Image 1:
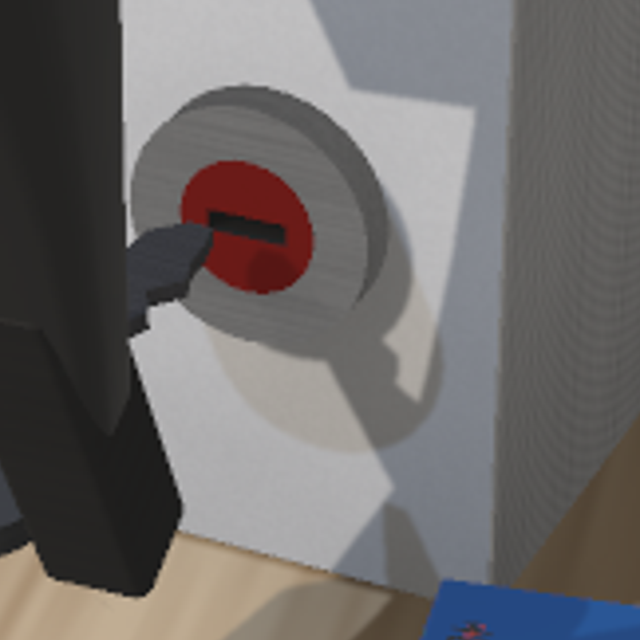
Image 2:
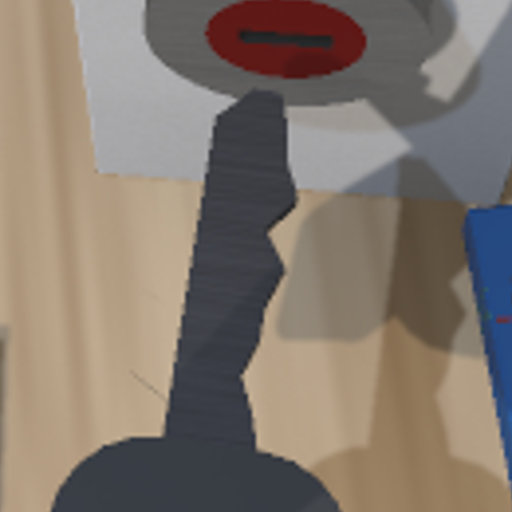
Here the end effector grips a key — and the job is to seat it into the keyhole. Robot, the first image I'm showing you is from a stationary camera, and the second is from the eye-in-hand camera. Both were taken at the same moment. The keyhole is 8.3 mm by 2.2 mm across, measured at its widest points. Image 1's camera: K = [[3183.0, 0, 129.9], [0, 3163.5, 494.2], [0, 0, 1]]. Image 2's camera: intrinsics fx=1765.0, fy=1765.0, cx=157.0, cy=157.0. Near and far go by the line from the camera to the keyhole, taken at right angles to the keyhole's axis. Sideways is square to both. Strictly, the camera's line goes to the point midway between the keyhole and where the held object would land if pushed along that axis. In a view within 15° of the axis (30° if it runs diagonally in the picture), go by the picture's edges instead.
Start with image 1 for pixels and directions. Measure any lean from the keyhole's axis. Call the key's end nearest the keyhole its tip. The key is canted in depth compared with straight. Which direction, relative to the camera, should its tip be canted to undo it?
Away from the camera

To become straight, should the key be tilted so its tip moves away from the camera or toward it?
It should be tilted so its tip moves away from the camera.

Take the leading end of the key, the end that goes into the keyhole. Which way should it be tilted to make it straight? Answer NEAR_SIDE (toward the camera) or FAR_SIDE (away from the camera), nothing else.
FAR_SIDE

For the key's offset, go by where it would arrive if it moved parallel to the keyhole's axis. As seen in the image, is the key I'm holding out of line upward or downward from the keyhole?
upward
